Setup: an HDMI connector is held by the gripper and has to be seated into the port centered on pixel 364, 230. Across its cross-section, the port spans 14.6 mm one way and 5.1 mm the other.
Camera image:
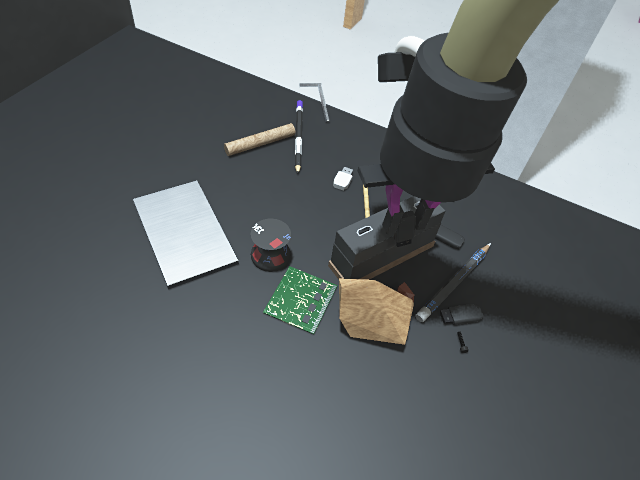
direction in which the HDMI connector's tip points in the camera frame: [0.07, 0.64, 0.76]
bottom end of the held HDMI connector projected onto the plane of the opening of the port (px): (403, 244)

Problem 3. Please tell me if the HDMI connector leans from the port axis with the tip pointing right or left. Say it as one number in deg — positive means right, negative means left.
9

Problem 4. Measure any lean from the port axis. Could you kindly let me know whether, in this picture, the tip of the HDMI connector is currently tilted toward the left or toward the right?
The tip is tilted toward the right.

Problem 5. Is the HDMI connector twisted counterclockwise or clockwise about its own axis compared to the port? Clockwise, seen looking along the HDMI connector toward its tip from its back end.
clockwise

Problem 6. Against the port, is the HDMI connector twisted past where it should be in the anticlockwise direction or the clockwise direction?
clockwise
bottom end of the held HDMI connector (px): (403, 243)
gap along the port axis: 1.1 mm
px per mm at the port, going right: 1.0
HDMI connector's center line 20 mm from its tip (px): (404, 230)

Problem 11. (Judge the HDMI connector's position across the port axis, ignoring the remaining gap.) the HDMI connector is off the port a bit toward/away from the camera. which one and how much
toward, 3.6 mm

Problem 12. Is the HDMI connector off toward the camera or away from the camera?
toward the camera
